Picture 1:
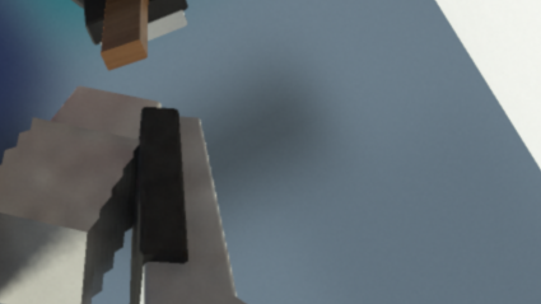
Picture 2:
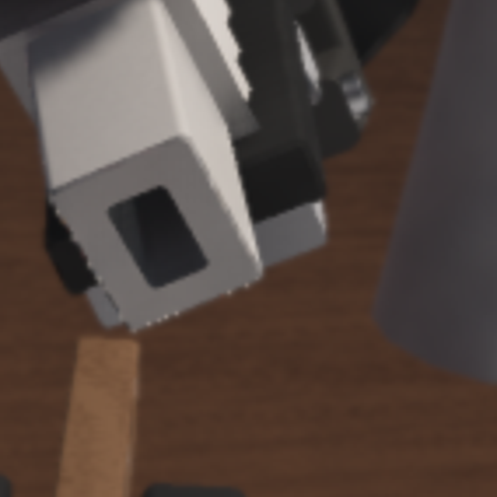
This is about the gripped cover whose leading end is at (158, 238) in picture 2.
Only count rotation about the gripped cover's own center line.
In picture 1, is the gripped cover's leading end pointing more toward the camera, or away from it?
away
